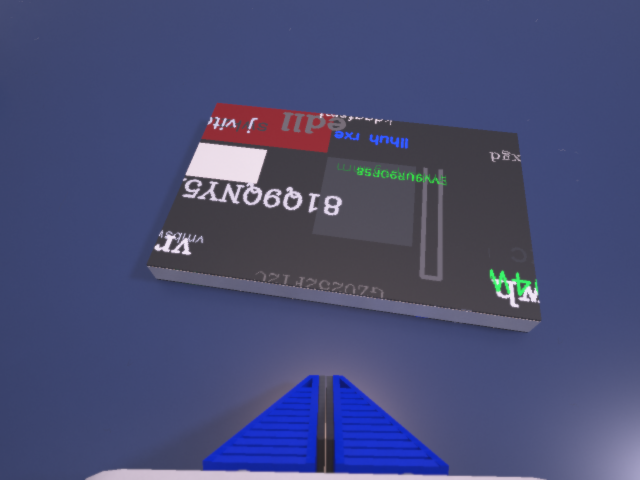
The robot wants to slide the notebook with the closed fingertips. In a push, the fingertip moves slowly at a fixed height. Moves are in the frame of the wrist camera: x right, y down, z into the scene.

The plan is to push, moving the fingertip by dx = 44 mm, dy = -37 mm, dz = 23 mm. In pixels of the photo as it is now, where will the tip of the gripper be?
(441, 273)

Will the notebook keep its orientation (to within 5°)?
No
